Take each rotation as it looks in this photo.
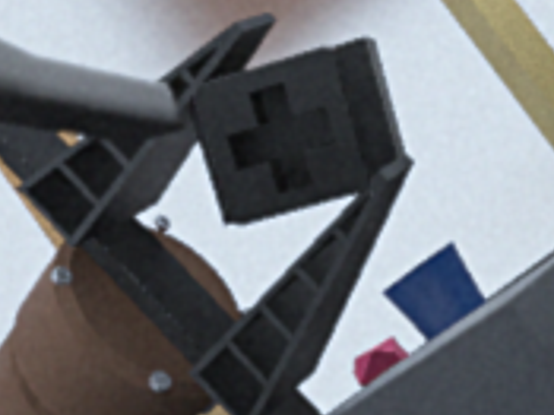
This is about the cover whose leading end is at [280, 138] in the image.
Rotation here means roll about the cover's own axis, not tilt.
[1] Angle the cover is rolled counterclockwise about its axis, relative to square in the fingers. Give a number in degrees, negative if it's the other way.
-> -29
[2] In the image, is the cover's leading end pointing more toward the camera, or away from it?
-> Toward
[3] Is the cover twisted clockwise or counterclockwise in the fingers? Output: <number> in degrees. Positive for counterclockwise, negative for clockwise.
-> -29
